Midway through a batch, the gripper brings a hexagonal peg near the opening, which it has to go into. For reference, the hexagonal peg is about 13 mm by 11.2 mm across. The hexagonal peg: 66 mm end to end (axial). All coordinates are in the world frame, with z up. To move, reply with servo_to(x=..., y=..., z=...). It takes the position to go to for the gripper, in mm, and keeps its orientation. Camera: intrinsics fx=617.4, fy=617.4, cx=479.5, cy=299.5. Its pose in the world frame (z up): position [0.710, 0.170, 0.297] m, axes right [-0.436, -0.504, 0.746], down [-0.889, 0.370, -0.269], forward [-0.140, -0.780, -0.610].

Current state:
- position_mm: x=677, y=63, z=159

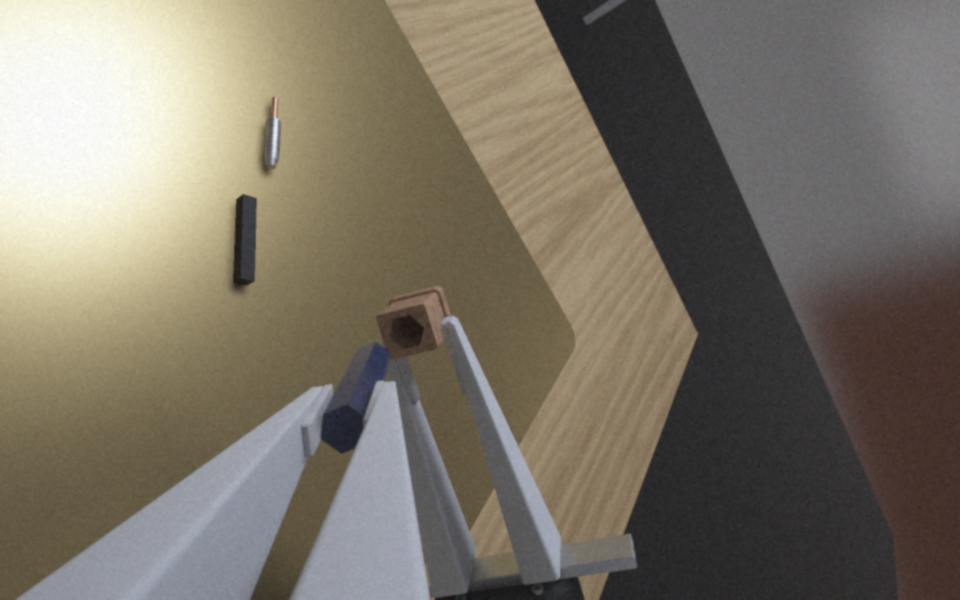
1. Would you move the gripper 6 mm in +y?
servo_to(x=677, y=69, z=159)
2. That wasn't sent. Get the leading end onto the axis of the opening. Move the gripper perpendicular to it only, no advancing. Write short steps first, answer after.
Now at x=677, y=63, z=159
Move by x=2, y=-4, z=10
x: 677 + 2 = 679
y: 63 - 4 = 59
z: 159 + 10 = 169
Answer: servo_to(x=679, y=59, z=169)
